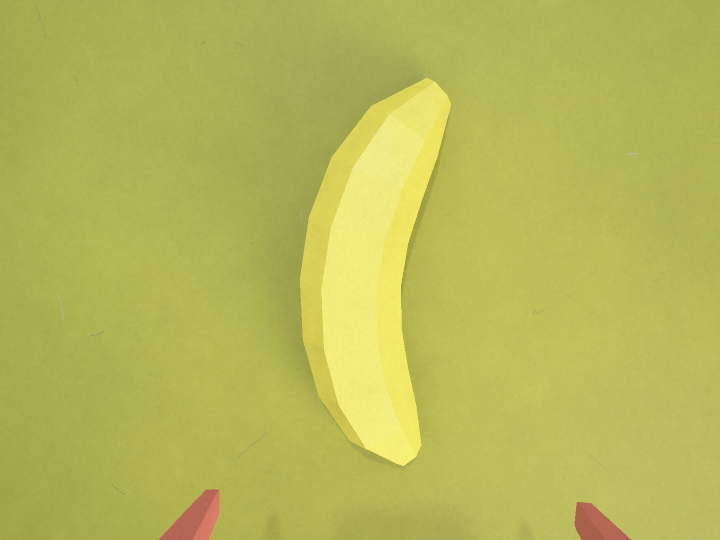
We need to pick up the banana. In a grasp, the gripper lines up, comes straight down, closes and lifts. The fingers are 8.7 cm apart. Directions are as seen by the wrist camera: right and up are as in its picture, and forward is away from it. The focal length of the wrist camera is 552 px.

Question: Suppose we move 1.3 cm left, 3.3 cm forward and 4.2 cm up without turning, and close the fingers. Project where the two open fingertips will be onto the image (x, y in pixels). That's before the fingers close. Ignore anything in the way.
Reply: [204, 317] and [490, 326]

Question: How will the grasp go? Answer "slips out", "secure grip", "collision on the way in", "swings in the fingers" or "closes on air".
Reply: closes on air
